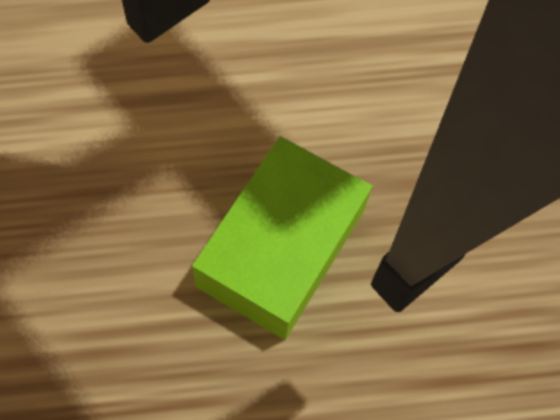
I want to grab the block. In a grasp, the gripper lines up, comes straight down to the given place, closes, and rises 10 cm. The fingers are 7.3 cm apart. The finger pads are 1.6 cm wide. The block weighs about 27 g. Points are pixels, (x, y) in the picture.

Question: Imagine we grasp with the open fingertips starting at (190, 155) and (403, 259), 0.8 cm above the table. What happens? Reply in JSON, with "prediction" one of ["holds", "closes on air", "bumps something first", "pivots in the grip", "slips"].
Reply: {"prediction": "holds"}
